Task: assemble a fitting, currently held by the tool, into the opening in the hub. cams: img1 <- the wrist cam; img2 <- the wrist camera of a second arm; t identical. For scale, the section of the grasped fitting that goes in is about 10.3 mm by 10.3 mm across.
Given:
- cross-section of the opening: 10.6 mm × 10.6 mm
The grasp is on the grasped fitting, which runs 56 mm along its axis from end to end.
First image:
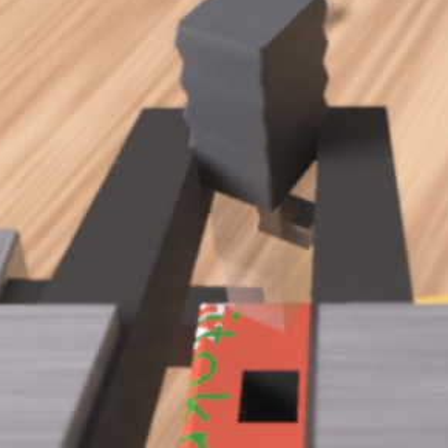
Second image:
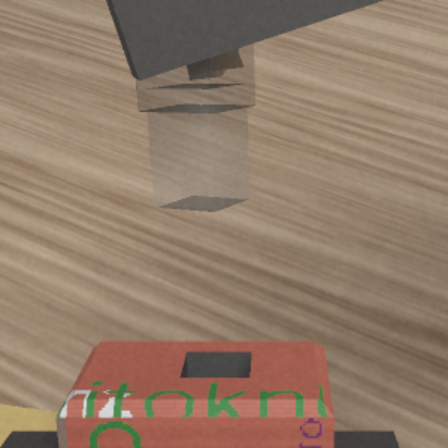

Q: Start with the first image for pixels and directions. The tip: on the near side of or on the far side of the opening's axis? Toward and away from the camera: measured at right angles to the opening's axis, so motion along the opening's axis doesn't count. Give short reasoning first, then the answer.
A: The first image: tip at x=272, y=299, opening at x=269, y=395
The second image: tip at x=203, y=203, opening at x=217, y=364
Let g be the gap along the axis, d the offset away from the first image's camera, and s the offset to the right in the first image
s ≈ 2.2 mm
In the first image it looks 14.6 mm out along the axis: 0.55 g + 0.84 d - 0.01 s = 14.6
In the second image it looks 23.8 mm out along the axis: 0.93 g - 0.03 d + 0.38 s = 23.8
Solving: g = 24.7 mm, d = 1.2 mm
So: Far side
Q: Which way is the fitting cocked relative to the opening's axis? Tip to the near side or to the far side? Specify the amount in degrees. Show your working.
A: If it were straight, the fitting would be seen about 39° from end-on
It's seen about 40° from end-on
Its back end leans 40 - 39 = 1° to the far side, so its tip points to the near side
So: Near side, 1 degree
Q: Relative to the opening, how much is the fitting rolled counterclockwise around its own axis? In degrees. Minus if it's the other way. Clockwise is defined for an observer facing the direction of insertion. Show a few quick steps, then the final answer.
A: Across its tip, its midline runs from x=247, y=288 to x=298, y=309
Matched to the opening, that would run from x=243, y=299 to x=302, y=298
So it's rolled about 27° clockwise
So: -27
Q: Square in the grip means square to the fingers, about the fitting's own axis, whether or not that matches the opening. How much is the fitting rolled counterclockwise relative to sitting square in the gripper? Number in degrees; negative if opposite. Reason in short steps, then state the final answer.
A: Across its tip, its midline runs from x=247, y=288 to x=298, y=309
Square in the fingers, that would run from x=243, y=299 to x=302, y=298
So it's rolled about 27° clockwise
So: -27
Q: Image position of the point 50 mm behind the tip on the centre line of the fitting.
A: x=255, y=45
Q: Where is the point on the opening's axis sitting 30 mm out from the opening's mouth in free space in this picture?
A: x=257, y=285
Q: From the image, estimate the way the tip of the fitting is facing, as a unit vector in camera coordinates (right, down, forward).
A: [0.01, 0.82, 0.57]
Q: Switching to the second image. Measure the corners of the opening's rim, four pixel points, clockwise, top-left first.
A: x=186, y=352, x=251, y=352, x=250, y=377, x=179, y=377
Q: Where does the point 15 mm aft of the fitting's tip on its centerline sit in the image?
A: x=197, y=96
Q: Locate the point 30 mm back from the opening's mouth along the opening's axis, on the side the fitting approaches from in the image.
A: x=211, y=169
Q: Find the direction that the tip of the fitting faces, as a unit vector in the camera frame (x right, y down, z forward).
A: [0.03, 0.93, 0.38]
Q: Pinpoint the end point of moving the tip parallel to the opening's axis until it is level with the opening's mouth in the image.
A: x=208, y=359
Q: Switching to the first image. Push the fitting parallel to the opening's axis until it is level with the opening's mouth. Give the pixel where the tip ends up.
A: x=280, y=388
